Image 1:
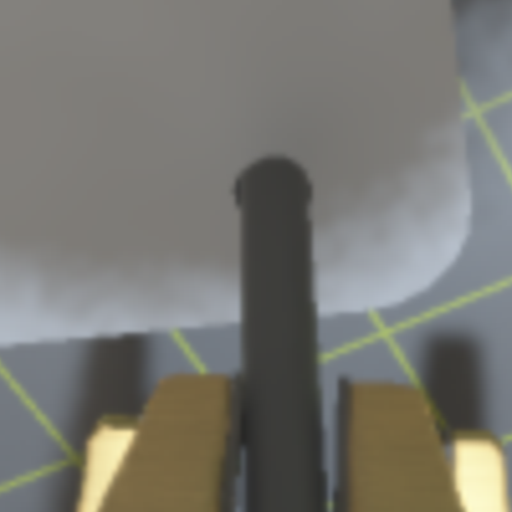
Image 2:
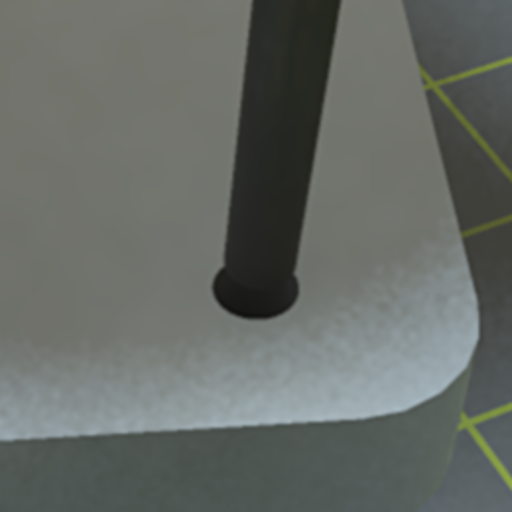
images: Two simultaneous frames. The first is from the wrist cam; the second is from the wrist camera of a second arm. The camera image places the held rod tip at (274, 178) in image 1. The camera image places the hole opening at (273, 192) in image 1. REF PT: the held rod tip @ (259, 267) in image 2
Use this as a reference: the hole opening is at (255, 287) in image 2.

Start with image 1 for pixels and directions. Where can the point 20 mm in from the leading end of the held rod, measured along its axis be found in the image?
(280, 334)
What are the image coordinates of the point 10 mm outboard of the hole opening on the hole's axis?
(268, 260)
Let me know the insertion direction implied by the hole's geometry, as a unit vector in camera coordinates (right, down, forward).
[0.07, -0.60, 0.80]
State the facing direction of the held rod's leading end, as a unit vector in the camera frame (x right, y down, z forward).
[0.01, -0.64, 0.77]
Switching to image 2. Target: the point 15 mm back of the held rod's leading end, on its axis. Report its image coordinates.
(279, 120)
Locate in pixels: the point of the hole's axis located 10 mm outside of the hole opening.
(261, 189)
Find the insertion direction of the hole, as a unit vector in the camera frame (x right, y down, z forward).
[-0.01, 0.57, 0.82]
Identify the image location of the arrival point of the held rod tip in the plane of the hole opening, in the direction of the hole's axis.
(258, 271)
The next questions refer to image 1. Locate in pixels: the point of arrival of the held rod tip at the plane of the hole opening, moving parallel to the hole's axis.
(275, 176)
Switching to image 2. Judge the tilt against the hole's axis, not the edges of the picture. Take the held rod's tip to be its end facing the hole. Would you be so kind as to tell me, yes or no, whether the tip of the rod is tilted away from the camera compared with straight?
Yes
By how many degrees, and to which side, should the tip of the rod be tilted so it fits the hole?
3° to the right
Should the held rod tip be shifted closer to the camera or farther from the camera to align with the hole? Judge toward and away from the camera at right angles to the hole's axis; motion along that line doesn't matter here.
closer
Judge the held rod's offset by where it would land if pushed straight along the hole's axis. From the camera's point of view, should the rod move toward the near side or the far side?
Toward the near side.
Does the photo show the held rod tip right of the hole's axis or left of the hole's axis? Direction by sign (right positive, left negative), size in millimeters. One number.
0.2
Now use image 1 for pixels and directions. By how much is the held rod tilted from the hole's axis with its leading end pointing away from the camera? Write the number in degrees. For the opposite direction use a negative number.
-3
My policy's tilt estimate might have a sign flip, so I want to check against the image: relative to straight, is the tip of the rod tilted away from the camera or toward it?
The tip is tilted toward the camera.
